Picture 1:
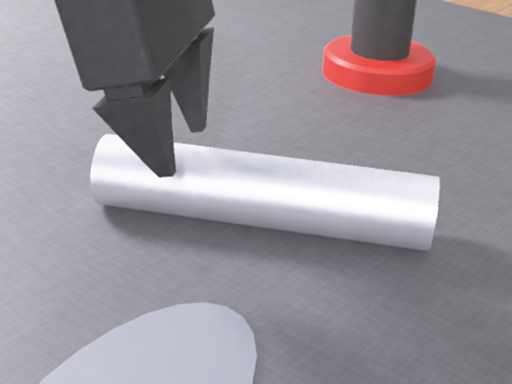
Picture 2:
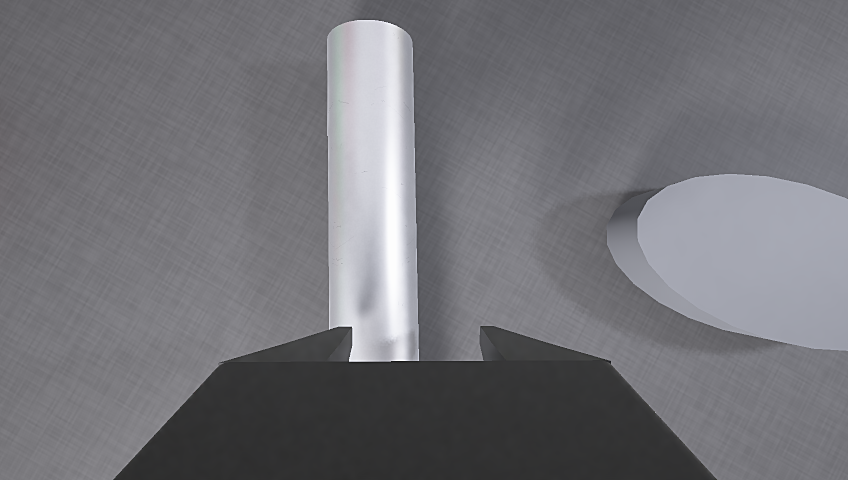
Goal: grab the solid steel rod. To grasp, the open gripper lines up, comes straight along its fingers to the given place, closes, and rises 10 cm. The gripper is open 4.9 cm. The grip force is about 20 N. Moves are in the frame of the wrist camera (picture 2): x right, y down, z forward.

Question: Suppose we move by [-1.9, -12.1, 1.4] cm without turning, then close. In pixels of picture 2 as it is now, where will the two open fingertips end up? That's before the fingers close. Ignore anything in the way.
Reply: [312, 37] and [430, 38]

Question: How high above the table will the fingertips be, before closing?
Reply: 4.0 cm

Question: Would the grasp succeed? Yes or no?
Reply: No

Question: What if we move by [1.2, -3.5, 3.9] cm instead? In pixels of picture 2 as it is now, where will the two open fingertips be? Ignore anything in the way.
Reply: [390, 243] and [493, 243]

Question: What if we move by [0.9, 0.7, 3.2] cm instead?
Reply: [384, 335] and [490, 334]
